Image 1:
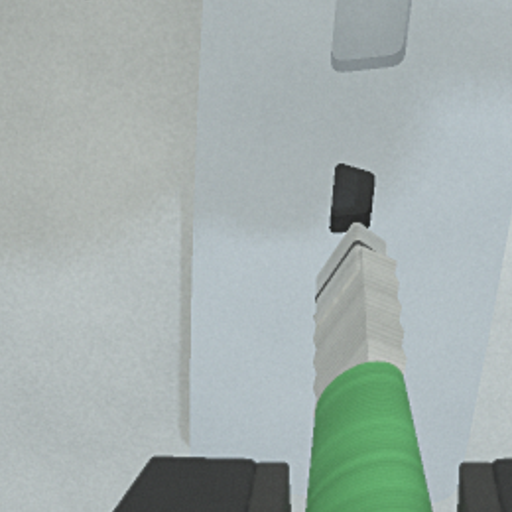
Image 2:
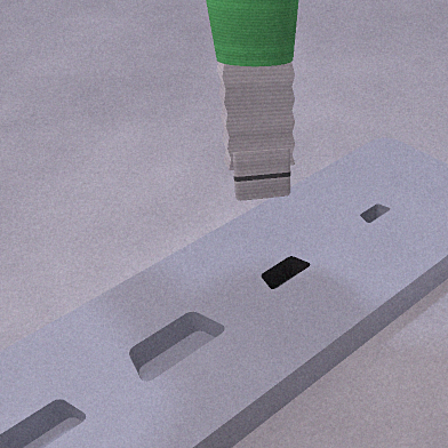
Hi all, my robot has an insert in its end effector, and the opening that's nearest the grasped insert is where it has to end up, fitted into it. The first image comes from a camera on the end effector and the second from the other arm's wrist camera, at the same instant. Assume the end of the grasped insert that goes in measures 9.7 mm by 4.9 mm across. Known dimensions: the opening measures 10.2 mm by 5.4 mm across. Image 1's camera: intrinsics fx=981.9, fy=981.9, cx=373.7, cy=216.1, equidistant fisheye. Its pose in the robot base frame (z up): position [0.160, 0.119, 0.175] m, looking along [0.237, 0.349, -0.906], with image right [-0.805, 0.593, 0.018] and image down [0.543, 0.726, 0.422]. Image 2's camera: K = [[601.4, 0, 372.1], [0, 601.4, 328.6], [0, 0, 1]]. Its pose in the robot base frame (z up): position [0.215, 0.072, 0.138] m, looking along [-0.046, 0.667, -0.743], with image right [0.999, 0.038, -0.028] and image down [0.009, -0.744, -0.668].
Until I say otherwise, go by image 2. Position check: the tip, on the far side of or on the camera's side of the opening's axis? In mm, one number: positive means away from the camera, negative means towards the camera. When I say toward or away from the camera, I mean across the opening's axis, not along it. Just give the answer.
-1.0
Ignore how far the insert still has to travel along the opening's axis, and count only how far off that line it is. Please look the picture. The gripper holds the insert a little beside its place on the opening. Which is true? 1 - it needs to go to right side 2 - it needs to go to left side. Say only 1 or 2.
1
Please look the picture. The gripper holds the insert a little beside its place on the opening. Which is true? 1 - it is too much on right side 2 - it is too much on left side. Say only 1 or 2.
2
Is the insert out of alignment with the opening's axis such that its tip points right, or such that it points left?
Left
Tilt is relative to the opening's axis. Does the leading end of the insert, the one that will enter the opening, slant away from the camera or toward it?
toward
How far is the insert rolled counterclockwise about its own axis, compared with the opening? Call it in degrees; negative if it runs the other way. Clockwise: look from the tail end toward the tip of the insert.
-23.3
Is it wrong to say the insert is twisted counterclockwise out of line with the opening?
Yes
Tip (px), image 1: [352, 257]
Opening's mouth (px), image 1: [352, 200]
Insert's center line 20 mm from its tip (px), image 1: [358, 385]
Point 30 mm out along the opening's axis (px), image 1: [351, 316]
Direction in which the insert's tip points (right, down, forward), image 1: [-0.04, -0.60, 0.80]
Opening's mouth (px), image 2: [284, 271]
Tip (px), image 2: [260, 192]
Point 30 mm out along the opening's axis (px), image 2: [259, 136]
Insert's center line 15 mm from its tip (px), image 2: [257, 106]
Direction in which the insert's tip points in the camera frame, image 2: [-0.08, 0.79, 0.61]
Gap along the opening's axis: 19.9 mm
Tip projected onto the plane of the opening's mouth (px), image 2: [277, 275]
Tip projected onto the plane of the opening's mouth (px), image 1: [353, 187]
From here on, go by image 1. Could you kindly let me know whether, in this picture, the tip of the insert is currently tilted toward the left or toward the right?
The tip is tilted toward the left.
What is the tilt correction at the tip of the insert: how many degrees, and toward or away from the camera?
11.6° away from the camera
